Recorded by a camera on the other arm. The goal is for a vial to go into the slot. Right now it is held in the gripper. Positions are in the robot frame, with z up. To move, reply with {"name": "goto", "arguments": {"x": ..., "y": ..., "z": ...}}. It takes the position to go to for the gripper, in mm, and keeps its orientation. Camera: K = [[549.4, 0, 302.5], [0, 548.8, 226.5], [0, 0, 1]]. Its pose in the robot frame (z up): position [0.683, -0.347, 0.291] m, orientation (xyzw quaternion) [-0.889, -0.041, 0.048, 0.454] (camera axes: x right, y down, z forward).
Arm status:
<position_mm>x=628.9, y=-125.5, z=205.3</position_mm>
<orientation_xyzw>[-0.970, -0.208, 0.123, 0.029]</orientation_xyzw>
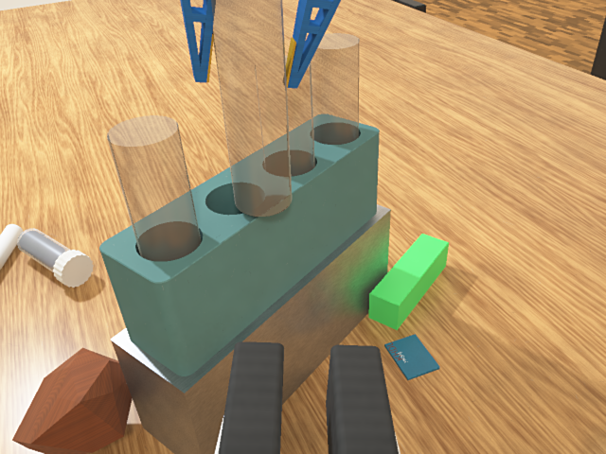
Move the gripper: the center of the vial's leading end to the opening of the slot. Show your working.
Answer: Now at x=628.9, y=-125.5, z=205.3
Move by x=-16.3, y=6.7, z=-3.3
x: 628.9 - 16.3 = 612.6
y: -125.5 + 6.7 = -118.8
z: 205.3 - 3.3 = 202.0
=> {"name": "goto", "arguments": {"x": 612.6, "y": -118.8, "z": 202.0}}
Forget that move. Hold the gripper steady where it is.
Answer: {"name": "goto", "arguments": {"x": 628.9, "y": -125.5, "z": 205.3}}
